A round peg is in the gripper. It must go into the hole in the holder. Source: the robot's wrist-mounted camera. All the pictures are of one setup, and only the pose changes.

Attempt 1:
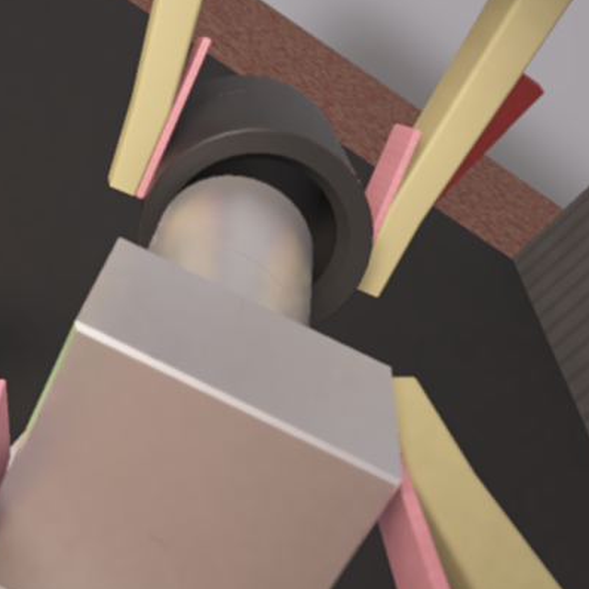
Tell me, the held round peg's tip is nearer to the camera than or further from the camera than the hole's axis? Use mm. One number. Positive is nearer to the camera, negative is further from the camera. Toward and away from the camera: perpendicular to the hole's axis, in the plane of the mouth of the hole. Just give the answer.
1.4
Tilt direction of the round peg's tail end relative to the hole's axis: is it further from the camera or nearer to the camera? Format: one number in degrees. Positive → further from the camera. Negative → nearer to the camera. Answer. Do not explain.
-1.8
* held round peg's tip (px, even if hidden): [234, 243]

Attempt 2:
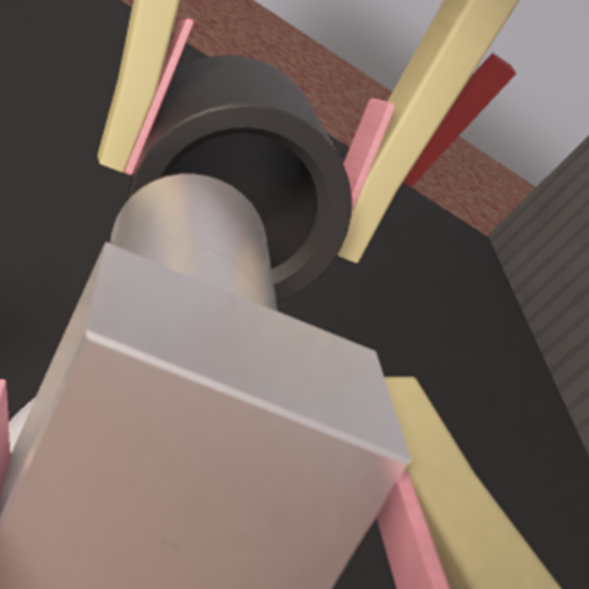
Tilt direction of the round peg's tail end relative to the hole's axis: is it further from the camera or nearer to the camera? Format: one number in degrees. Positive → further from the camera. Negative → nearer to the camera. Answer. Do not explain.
-1.2
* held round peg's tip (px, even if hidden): [188, 241]

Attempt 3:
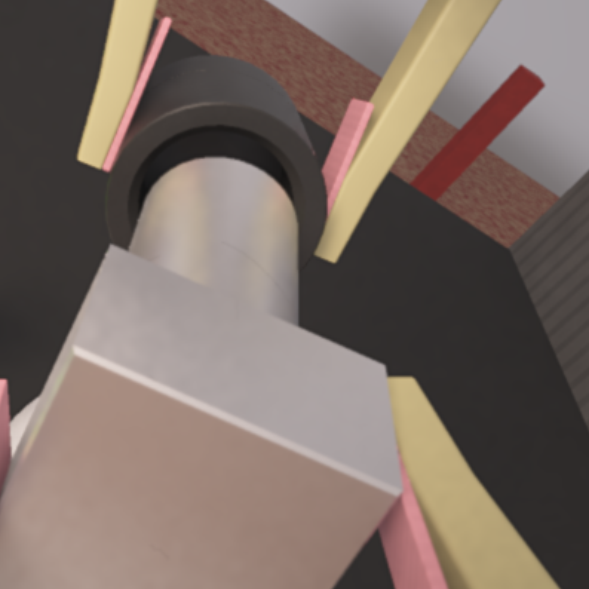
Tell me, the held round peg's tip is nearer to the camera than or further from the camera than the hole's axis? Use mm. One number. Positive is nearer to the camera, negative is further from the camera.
2.7
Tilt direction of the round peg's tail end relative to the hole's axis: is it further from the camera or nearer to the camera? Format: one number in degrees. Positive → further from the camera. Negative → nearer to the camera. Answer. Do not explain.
3.5
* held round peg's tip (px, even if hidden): [219, 223]

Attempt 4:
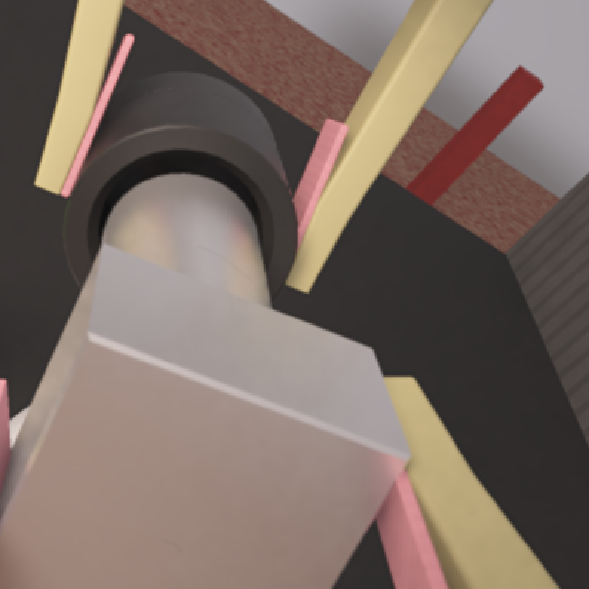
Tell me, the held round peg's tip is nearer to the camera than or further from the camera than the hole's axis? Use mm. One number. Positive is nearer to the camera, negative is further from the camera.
0.0
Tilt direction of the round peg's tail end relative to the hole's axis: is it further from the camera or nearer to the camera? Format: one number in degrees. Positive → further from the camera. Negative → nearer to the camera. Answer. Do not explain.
0.0
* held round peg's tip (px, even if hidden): [180, 241]

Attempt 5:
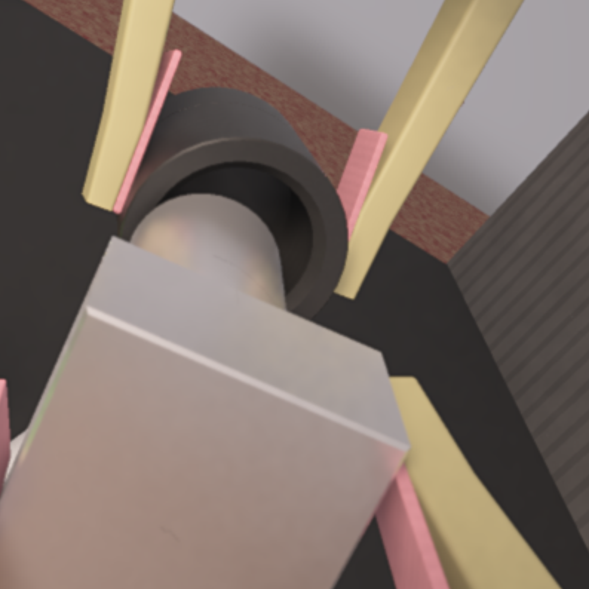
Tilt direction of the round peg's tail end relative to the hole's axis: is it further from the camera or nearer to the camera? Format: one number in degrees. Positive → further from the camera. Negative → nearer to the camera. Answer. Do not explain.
-5.7
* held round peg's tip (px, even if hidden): [203, 263]

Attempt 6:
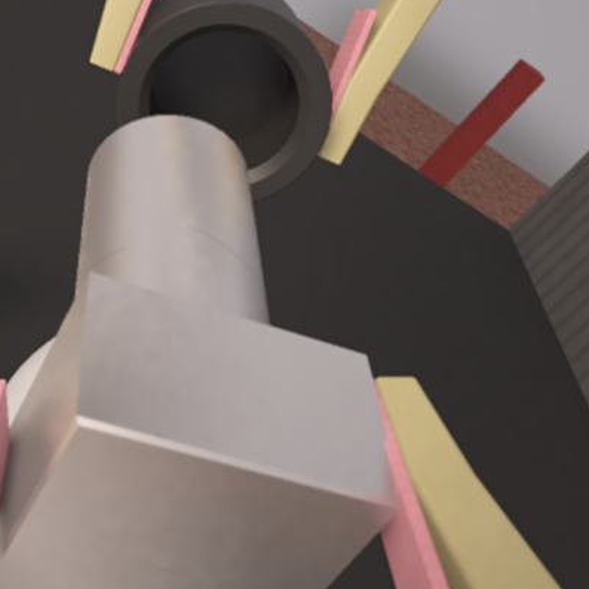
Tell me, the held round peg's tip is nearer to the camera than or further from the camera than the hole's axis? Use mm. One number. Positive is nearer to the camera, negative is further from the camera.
-4.0
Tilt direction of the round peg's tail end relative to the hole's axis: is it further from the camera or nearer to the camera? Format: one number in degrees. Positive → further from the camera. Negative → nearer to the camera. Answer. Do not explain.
15.5
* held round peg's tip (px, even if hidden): [167, 175]

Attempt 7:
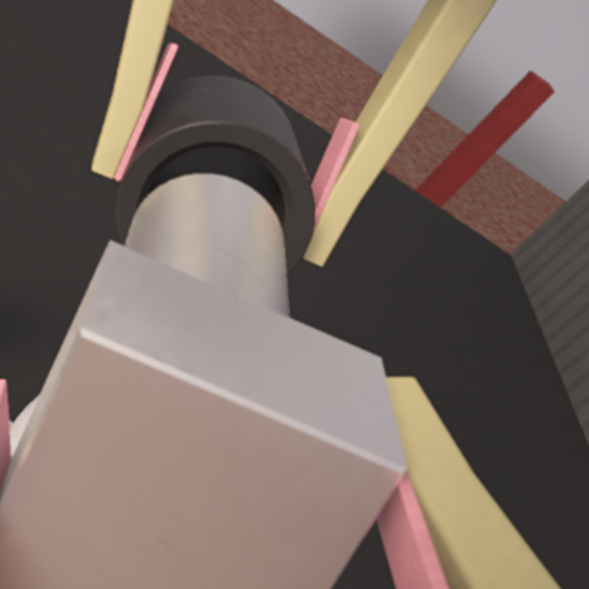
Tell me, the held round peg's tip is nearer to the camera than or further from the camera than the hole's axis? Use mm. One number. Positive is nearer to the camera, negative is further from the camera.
9.0
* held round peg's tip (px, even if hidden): [206, 241]

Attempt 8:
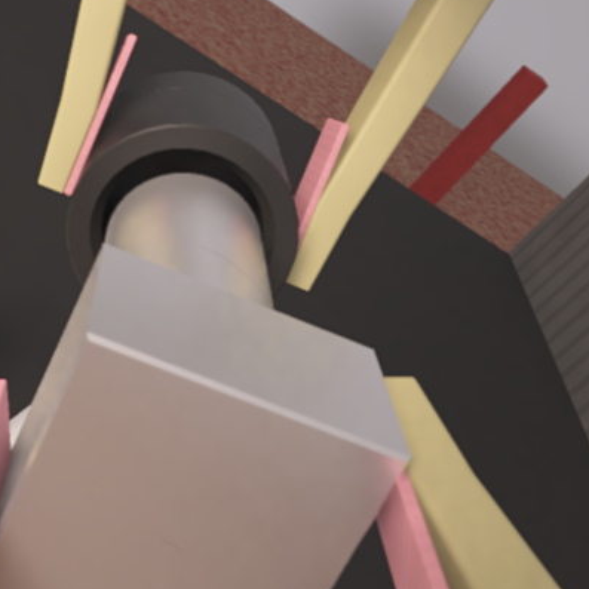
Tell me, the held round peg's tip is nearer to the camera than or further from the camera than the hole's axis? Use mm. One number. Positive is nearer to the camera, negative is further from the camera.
0.4
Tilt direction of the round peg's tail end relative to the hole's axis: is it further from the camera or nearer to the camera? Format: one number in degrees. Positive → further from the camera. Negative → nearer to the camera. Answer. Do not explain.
0.1
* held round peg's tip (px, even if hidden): [183, 240]
